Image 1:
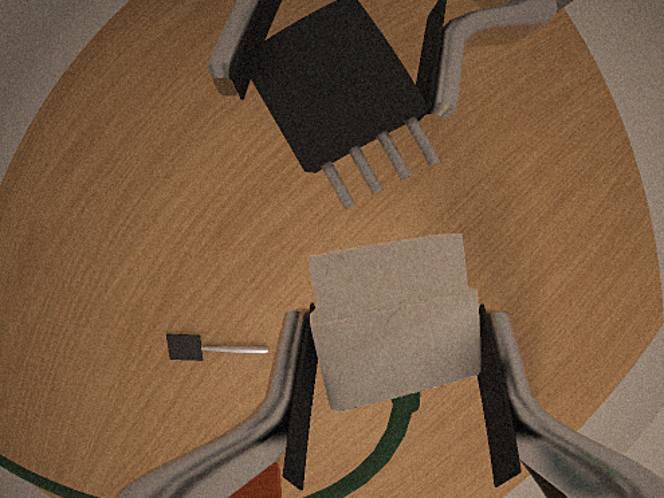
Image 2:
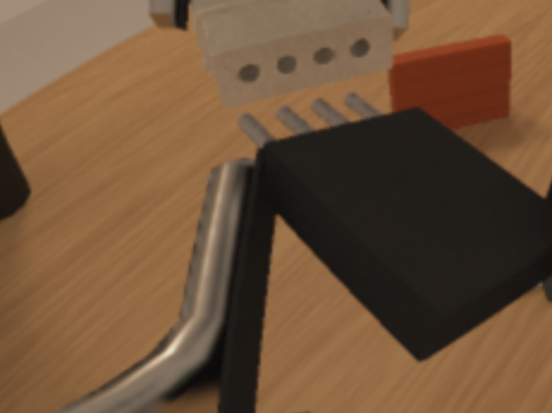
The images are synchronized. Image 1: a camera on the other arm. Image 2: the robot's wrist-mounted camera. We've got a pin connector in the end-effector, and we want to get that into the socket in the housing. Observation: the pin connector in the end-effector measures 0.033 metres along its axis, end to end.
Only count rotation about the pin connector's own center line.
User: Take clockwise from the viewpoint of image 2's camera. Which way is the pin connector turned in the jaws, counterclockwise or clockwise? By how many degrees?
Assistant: 17° clockwise
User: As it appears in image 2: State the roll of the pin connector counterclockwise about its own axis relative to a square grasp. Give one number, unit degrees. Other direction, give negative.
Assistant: -17
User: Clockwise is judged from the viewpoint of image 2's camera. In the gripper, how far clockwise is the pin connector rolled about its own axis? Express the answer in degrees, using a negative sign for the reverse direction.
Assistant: 17
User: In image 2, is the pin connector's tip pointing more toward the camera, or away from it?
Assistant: away
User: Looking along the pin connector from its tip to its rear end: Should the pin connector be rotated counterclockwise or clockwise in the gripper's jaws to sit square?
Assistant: clockwise
